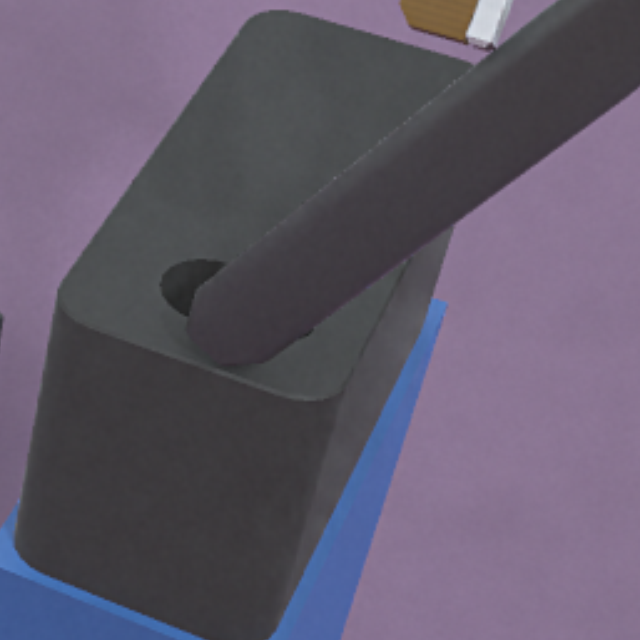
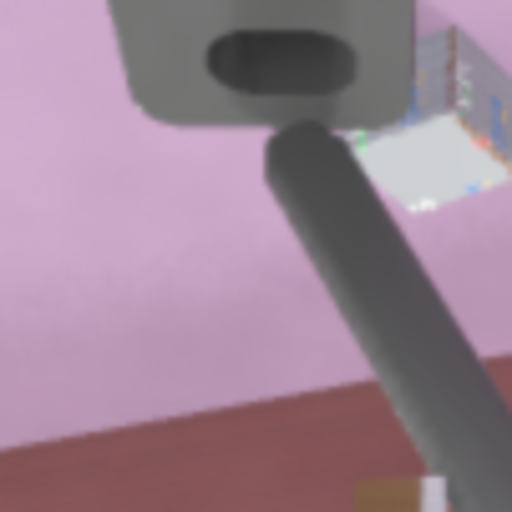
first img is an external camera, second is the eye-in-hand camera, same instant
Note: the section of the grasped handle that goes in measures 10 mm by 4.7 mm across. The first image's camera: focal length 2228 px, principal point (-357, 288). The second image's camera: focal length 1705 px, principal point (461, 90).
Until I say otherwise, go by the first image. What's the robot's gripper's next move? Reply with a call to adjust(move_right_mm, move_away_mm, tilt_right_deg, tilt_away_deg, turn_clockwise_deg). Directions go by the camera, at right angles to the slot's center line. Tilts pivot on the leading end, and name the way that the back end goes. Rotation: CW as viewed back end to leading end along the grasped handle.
adjust(1.8, 10.2, -28, 9, 0)
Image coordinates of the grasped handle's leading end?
(209, 343)
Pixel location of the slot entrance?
(238, 300)
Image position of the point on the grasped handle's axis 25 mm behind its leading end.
(377, 213)
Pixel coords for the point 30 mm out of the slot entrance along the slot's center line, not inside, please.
(298, 56)
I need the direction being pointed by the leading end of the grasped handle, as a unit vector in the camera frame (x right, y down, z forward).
[-0.43, 0.49, 0.76]
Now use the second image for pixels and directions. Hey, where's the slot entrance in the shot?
(282, 63)
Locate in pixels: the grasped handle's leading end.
(289, 134)
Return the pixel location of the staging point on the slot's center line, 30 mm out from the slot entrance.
(257, 309)
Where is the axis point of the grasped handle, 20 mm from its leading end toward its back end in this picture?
(372, 274)
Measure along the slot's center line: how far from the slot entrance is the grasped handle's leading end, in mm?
1.6 mm
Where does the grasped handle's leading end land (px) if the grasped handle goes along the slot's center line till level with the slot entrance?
(290, 122)
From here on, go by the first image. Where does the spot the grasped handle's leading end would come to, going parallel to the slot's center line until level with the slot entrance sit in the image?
(206, 355)
